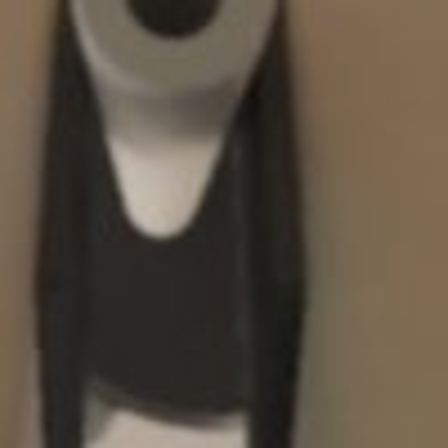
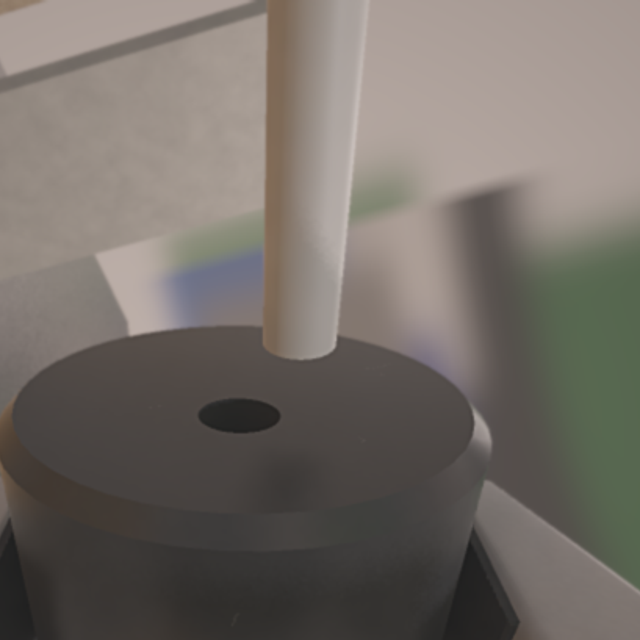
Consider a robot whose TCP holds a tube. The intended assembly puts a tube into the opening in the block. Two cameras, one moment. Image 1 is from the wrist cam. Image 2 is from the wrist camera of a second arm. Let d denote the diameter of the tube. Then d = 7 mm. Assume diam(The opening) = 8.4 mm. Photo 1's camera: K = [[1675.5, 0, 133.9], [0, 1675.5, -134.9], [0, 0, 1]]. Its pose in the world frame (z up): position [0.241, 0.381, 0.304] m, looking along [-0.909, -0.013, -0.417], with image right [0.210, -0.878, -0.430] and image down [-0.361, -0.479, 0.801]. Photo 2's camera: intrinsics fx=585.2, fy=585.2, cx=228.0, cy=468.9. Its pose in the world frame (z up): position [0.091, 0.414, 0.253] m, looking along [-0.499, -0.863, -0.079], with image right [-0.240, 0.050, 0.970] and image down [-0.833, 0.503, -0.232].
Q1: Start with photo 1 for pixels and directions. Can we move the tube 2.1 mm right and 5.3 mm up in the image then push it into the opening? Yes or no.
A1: No. Swing the tube's tail end 6.2° right and 6.0° down in the image, pivoting on its tip. Then make that move, and slide it straight in.
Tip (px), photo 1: (161, 200)
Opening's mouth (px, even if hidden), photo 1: (173, 147)
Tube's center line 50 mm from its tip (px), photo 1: (163, 159)
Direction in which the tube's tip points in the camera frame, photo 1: [0.01, 0.25, 0.97]
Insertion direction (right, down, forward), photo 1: [-0.10, 0.15, 0.98]
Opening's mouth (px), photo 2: (239, 414)
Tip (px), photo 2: (299, 342)
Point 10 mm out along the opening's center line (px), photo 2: (241, 316)
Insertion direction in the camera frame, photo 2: [-0.01, 0.86, 0.50]
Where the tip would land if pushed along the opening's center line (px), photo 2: (294, 411)
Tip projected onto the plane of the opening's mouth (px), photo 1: (153, 197)
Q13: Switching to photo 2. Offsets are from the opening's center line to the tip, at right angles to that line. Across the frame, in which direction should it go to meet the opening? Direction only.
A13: left
